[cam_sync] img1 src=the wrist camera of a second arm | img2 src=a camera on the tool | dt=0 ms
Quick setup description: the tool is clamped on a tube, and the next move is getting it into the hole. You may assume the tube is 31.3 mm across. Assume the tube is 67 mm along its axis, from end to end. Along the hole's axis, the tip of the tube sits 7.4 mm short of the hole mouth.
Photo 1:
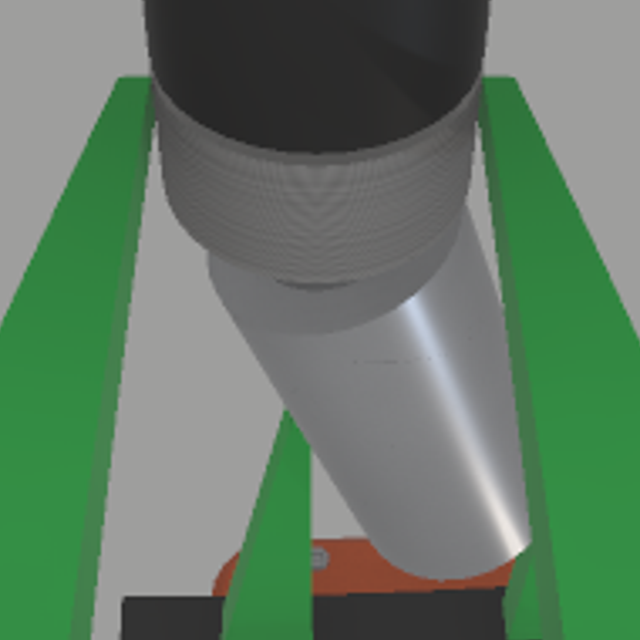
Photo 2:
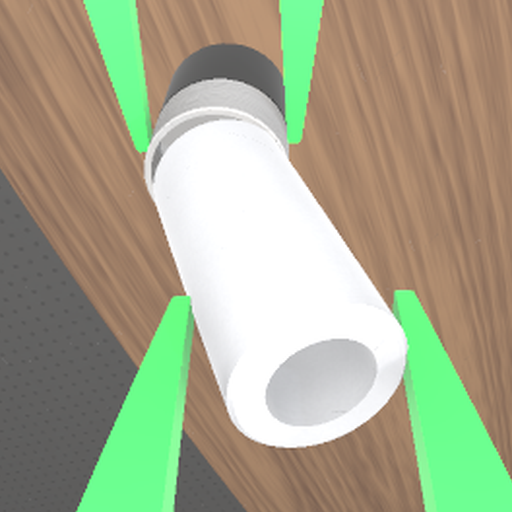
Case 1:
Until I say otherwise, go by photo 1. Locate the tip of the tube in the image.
(332,224)

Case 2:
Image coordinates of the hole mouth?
(316,167)

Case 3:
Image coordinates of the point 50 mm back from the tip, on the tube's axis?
(432,437)

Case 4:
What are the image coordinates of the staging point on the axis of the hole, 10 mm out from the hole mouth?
(316,226)

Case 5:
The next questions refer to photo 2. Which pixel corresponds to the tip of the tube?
(220,182)

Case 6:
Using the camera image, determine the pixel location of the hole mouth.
(216,174)

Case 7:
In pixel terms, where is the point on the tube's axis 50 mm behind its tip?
(288,317)

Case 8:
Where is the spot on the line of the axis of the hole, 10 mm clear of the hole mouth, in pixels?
(213,196)

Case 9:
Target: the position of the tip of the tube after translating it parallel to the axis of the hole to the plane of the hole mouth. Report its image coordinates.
(222,166)

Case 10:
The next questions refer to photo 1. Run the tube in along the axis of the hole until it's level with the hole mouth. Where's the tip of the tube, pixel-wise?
(332,180)

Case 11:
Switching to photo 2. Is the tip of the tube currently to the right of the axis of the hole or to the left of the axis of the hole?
Right

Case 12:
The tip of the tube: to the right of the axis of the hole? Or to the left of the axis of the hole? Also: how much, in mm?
Right, 1 mm

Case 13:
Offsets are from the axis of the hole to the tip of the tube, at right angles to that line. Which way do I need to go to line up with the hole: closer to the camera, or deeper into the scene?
Deeper into the scene.

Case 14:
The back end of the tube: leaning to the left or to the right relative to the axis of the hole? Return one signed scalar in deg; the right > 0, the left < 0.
+17

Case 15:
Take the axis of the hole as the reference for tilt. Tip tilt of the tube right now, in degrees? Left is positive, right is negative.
+17°

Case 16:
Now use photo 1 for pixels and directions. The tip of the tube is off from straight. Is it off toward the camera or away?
toward

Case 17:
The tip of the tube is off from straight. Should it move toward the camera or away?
away

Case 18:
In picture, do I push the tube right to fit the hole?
No
